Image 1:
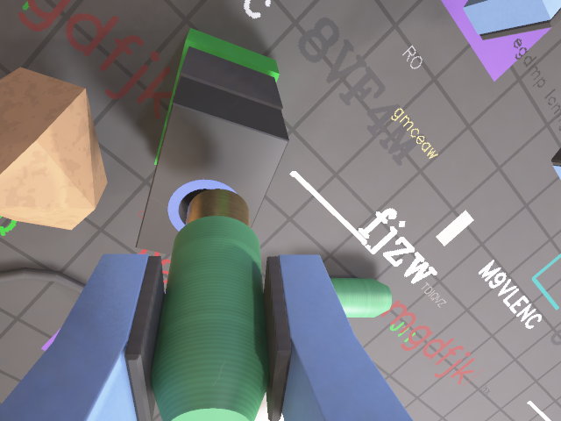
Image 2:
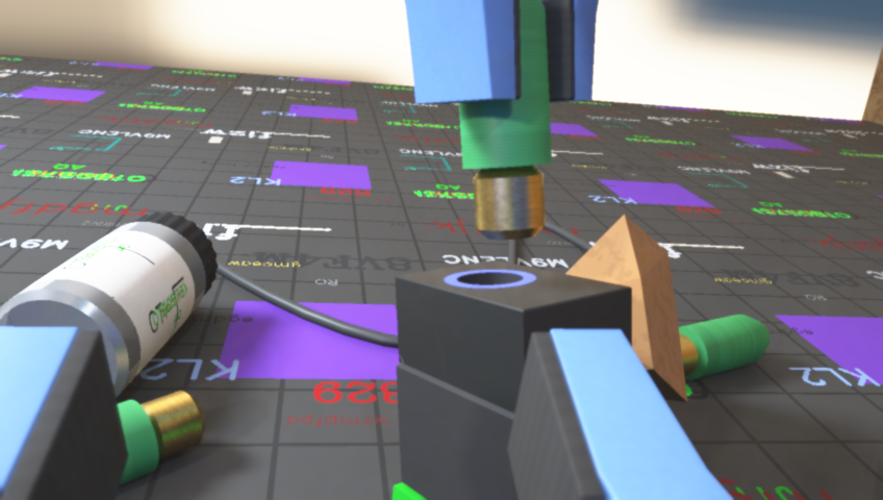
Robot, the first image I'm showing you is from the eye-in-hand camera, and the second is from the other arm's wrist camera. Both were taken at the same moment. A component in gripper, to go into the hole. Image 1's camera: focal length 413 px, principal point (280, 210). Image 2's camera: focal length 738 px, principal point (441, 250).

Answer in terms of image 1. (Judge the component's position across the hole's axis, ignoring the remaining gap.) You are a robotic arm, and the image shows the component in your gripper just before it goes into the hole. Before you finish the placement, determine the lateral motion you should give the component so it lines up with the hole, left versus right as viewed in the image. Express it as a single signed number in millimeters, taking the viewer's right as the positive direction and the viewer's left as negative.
-3.0 mm
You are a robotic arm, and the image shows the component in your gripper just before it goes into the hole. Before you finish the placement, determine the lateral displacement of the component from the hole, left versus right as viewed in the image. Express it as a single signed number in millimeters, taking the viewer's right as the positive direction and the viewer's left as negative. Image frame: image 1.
+3.0 mm
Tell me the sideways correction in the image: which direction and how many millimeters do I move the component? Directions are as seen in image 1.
Left, 3.0 mm
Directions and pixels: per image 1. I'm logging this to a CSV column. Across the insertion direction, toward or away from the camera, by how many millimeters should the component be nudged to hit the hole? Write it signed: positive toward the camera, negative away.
-8.0
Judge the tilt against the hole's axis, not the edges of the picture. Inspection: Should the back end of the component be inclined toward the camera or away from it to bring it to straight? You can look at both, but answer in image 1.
The back end should be inclined 2° toward the camera.
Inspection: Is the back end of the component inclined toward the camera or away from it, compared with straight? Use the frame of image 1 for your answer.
The back end is inclined 2° away from the camera.
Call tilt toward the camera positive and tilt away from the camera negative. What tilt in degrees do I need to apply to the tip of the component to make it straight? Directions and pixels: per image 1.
-2°
